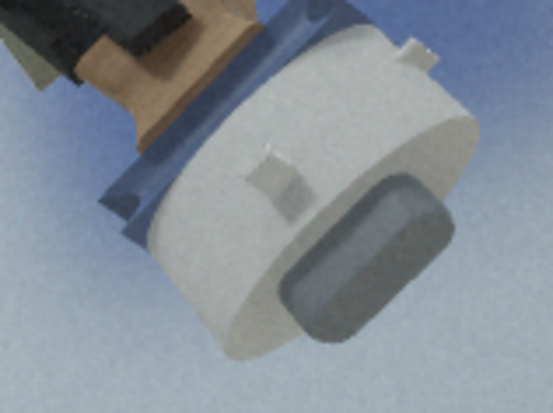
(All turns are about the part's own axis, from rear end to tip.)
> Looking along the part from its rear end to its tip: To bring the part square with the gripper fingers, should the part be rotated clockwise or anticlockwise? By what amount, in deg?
16.3° anticlockwise

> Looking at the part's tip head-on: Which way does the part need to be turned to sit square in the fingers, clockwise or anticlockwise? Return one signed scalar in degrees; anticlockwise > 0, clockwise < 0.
-16.3
